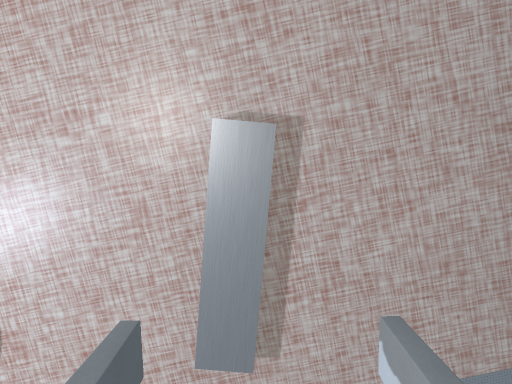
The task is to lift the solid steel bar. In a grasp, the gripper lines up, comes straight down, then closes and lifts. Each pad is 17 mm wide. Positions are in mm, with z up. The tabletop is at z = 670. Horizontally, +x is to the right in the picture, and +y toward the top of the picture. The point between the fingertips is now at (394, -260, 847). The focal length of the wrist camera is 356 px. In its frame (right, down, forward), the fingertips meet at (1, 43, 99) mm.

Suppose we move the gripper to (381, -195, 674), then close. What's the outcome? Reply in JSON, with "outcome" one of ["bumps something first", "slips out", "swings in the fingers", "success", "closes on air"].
{"outcome": "swings in the fingers"}

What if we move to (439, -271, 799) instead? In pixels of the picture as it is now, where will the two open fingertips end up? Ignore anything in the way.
(287, 307) and (445, 305)

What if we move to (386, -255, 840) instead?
(120, 319) and (341, 315)
